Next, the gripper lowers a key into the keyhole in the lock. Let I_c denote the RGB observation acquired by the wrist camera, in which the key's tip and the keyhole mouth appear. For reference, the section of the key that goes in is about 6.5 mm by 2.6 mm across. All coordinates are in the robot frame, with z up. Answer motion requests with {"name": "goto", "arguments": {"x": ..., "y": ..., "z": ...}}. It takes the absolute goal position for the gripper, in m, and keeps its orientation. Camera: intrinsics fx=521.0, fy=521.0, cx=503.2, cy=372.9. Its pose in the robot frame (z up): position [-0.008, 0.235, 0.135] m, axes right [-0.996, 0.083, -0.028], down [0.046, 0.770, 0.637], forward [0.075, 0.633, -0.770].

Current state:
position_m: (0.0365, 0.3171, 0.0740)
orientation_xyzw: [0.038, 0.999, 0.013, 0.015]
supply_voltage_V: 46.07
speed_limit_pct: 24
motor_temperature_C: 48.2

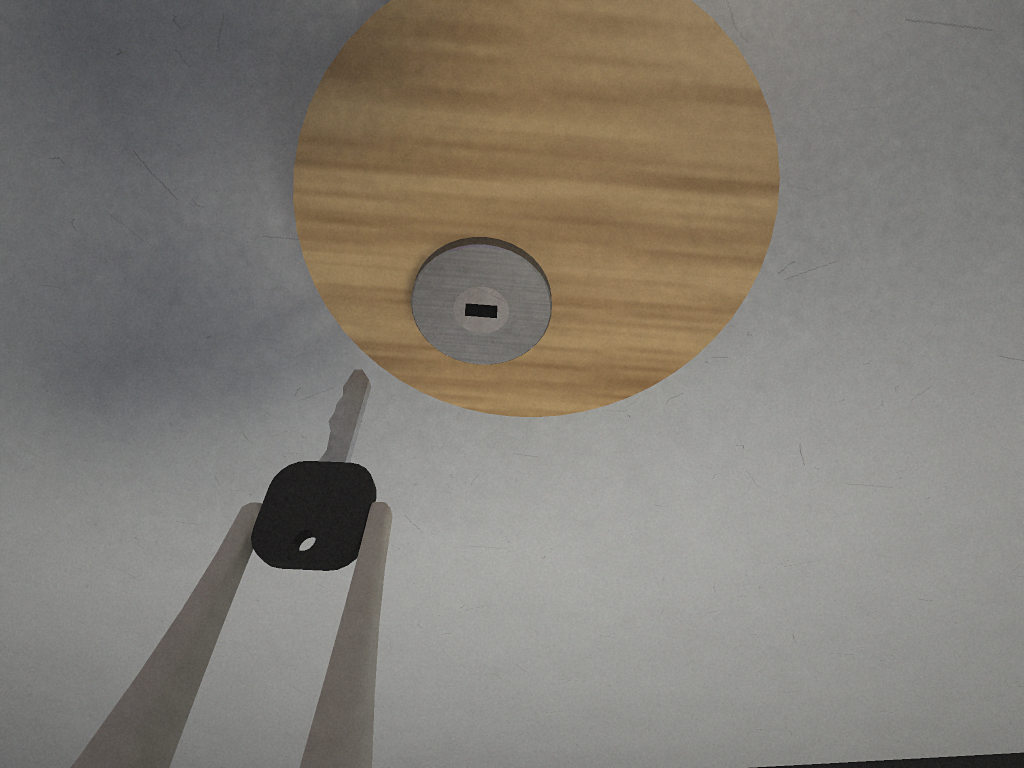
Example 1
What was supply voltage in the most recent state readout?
46.07 V
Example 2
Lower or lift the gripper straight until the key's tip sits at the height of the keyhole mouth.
{"name": "goto", "arguments": {"x": 0.0365, "y": 0.3171, "z": 0.0703}}
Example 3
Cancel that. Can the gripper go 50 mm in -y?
{"name": "goto", "arguments": {"x": 0.0365, "y": 0.2671, "z": 0.0740}}
